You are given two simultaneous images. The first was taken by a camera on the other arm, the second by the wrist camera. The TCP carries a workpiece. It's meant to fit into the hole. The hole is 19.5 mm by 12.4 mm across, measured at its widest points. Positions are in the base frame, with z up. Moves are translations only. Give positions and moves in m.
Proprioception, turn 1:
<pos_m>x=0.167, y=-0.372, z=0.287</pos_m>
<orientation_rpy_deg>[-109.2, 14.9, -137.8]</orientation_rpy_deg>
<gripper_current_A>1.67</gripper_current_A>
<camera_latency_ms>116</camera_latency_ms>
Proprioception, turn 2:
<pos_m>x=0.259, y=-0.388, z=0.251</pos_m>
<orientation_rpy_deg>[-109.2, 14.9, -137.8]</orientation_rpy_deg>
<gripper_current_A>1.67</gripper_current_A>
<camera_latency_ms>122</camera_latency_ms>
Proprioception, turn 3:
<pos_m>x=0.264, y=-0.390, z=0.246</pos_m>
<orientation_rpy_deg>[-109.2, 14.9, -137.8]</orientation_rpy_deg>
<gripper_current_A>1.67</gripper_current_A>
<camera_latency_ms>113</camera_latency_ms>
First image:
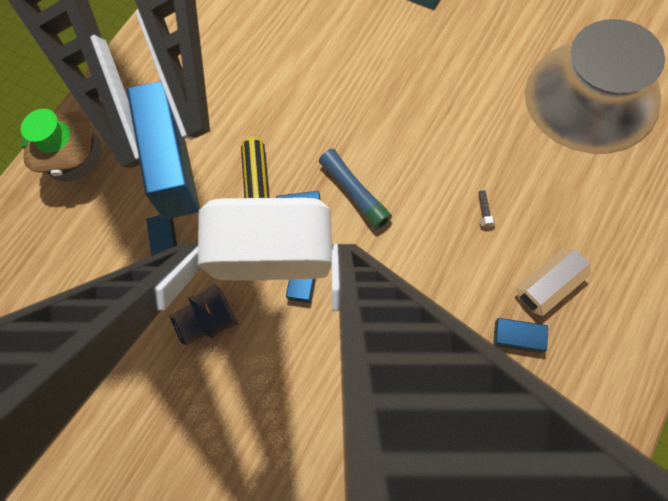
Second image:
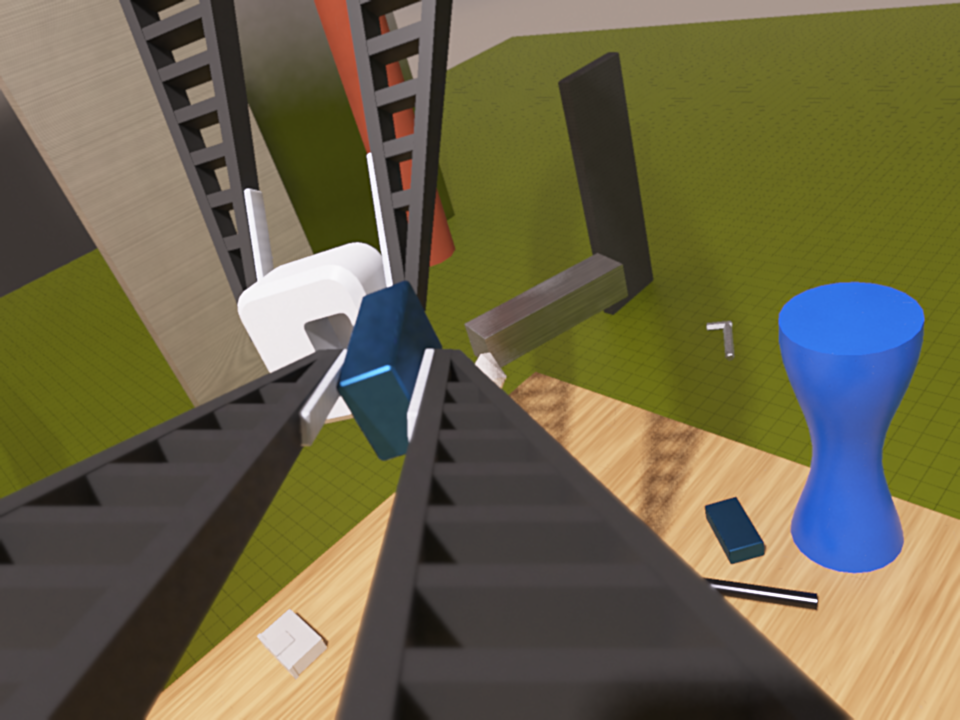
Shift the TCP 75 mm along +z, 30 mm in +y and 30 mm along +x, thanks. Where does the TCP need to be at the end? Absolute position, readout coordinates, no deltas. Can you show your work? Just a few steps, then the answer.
Now at x=0.264, y=-0.390, z=0.246
Move by x=0.030, y=0.030, z=0.075
x: 0.264 + 0.030 = 0.294
y: -0.390 + 0.030 = -0.360
z: 0.246 + 0.075 = 0.321
Final answer: x=0.294, y=-0.360, z=0.321
